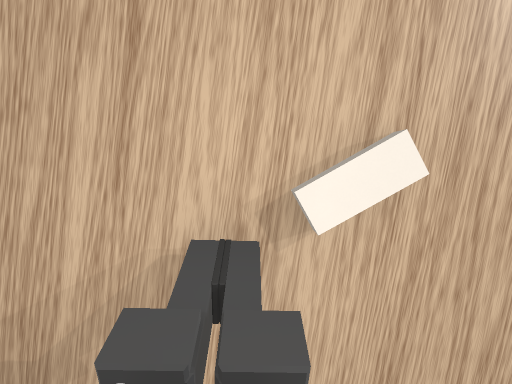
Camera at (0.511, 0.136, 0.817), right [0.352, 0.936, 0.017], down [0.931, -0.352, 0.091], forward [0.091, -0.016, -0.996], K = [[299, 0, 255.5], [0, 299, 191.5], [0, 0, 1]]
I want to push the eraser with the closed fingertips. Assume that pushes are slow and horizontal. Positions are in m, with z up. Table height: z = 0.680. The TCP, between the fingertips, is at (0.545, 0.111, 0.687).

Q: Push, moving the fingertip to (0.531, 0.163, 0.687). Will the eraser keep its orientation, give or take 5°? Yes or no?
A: No
